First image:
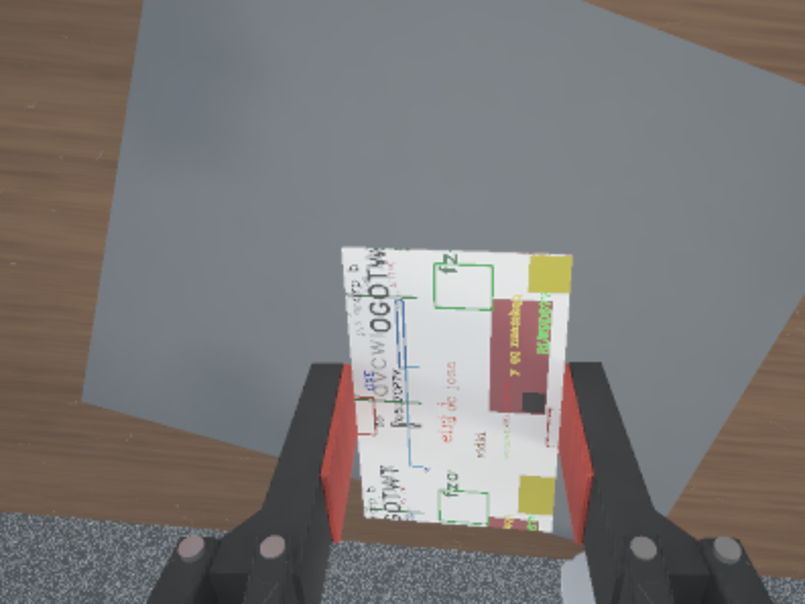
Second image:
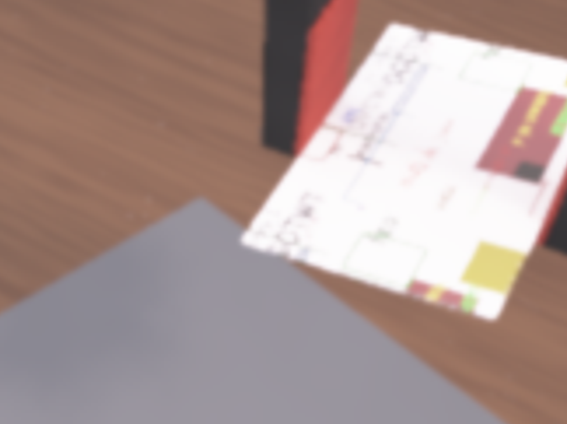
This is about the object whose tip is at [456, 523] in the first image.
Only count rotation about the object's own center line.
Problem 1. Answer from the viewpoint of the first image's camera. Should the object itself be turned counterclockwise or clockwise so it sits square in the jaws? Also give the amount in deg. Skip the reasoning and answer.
counterclockwise, 5.7 deg

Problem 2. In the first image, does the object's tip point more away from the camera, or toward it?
away

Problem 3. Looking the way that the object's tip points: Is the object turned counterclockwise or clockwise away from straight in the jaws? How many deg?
clockwise, 5.7 deg
